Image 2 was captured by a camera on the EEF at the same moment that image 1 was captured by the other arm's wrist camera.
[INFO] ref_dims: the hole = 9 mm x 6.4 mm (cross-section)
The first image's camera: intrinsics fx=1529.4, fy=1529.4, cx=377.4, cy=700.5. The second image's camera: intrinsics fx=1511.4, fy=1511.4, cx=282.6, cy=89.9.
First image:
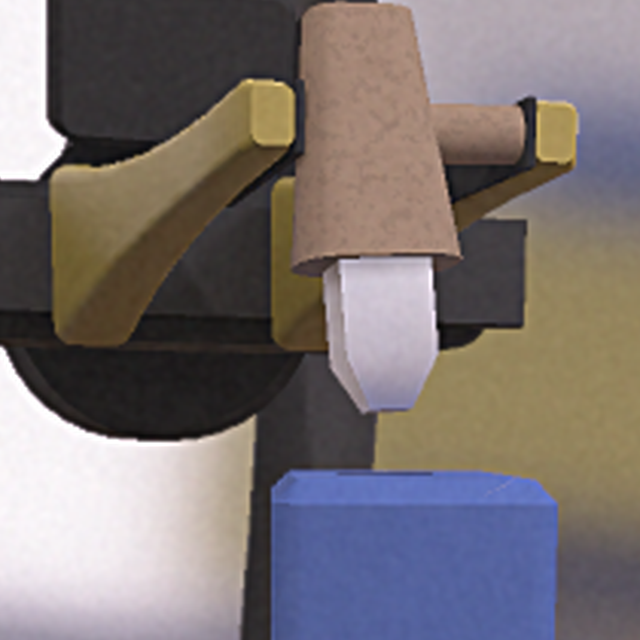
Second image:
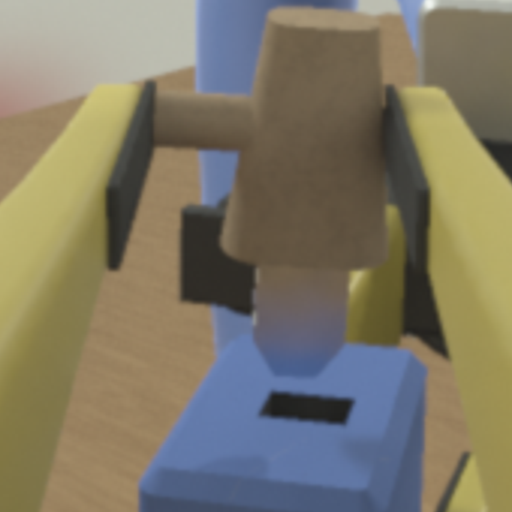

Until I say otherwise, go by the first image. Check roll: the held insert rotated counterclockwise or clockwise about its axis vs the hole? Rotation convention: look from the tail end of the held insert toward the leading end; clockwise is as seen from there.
Counterclockwise
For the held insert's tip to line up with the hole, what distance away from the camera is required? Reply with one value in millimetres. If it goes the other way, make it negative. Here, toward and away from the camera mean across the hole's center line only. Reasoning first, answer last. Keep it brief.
The first image: leading end at [387, 410], hole at [384, 474]
The second image: leading end at [294, 369], hole at [307, 407]
Let g be the gap along the axis, d the offset away from the first image's camera, and s the offset to the right in the first image
s ≈ 0.3 mm
In the first image it looks 5.9 mm out along the axis: 1.0 g + 0.02 d = 5.9
In the second image it looks 3.6 mm out along the axis: 0.91 g - 0.41 d + 0.11 s = 3.6
Solving: g = 5.8 mm, d = 4.2 mm
=> -4.2
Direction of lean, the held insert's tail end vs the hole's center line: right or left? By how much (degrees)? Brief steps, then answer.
Leading end at [387, 410]
30 mm back along its center line: [362, 82]
If it were straight, that would be at [390, 72]
The difference has a component of 28.2 px left
At about 10.96 px/mm, that's 28.2 / 10.96 = 2.6 mm
Its tail end leans asin(2.6 / 30) = 5° that way, so its leading end points right
=> Left, 5°
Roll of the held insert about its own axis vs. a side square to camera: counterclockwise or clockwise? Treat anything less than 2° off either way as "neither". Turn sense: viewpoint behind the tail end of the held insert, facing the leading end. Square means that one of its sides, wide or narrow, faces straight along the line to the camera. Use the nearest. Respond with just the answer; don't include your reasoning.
Counterclockwise
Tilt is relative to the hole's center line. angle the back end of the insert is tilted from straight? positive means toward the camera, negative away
-6°
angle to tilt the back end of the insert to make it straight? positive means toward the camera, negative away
+6°
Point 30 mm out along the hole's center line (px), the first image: [386, 130]
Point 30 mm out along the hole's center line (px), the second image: [313, 120]
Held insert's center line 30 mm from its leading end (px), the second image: [318, 81]
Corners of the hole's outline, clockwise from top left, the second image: [270, 390], [356, 398], [345, 425], [257, 416]
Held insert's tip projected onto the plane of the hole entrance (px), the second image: [293, 424]
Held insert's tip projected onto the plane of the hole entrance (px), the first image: [387, 473]
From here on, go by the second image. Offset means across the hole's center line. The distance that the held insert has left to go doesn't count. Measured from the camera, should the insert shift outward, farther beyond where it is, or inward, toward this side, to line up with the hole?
Outward
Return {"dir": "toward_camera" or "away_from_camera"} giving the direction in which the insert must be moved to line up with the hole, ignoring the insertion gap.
{"dir": "away_from_camera"}
